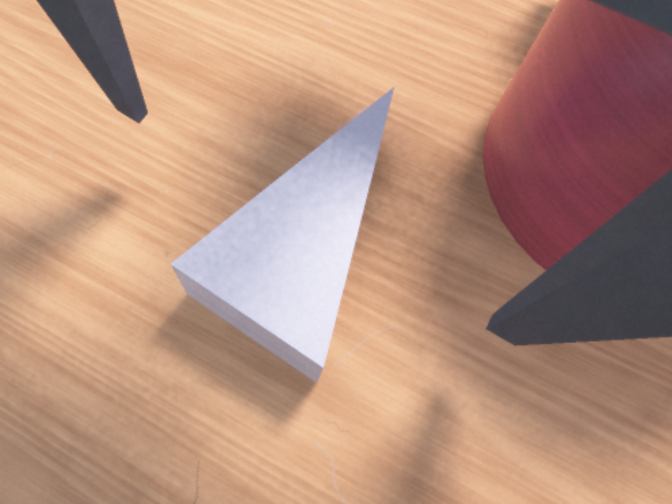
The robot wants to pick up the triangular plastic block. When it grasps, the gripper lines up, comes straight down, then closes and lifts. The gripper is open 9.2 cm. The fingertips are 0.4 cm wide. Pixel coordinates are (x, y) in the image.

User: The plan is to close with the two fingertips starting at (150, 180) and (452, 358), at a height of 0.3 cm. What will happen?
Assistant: It's held firmly, and lifts cleanly.
